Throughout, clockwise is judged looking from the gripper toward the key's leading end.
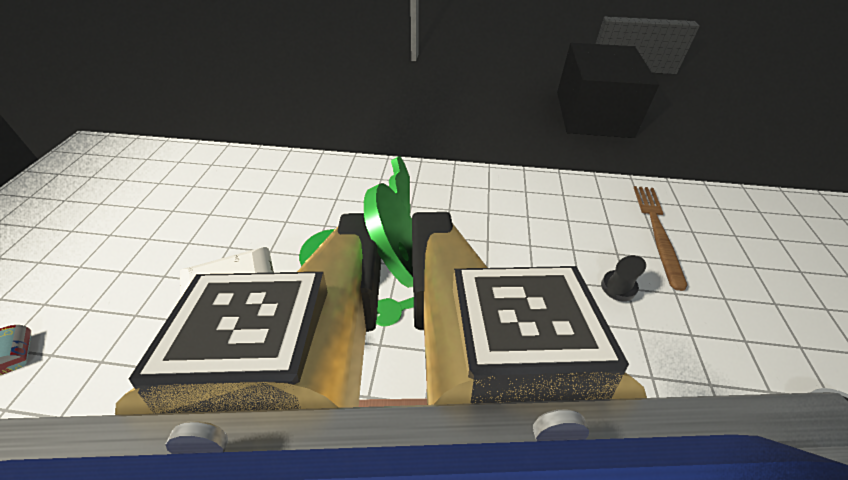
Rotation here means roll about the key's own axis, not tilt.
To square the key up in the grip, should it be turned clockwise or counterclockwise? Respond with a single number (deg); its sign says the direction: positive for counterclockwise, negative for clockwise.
-27.5
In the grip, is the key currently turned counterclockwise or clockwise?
counterclockwise
